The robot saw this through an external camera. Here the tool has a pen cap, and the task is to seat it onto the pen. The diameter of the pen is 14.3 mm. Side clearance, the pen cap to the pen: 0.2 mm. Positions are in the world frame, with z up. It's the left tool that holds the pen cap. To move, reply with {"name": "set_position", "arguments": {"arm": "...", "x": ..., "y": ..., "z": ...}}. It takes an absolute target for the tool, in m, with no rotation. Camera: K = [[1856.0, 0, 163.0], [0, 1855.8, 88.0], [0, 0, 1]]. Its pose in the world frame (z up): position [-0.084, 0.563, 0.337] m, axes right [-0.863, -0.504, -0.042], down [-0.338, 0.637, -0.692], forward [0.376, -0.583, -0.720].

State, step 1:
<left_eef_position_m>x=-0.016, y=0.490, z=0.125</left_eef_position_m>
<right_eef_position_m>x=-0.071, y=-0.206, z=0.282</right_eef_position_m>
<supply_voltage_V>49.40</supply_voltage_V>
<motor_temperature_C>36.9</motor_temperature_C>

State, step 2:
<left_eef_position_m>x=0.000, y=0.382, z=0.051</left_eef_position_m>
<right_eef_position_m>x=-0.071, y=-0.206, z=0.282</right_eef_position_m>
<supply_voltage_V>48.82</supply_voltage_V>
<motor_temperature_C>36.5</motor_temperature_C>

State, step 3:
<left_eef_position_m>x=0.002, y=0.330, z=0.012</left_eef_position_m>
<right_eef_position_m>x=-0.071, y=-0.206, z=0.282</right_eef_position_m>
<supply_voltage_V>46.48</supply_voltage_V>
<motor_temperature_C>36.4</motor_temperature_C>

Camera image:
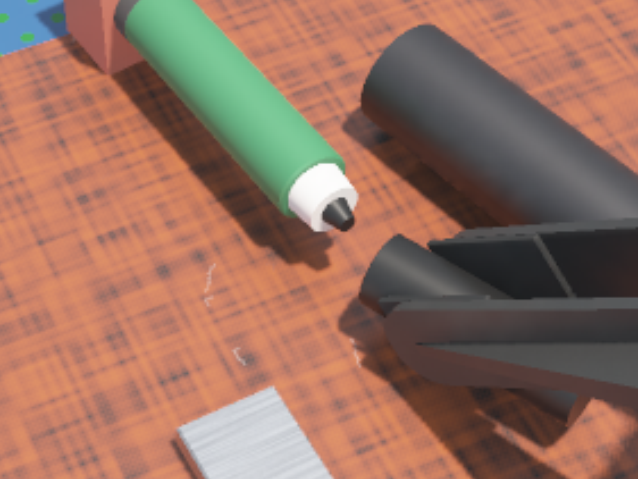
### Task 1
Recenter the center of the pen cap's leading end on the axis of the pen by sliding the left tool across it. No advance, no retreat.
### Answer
{"name": "set_position", "arguments": {"arm": "left", "x": 0.002, "y": 0.330, "z": 0.015}}
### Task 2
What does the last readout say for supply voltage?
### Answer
46.48 V
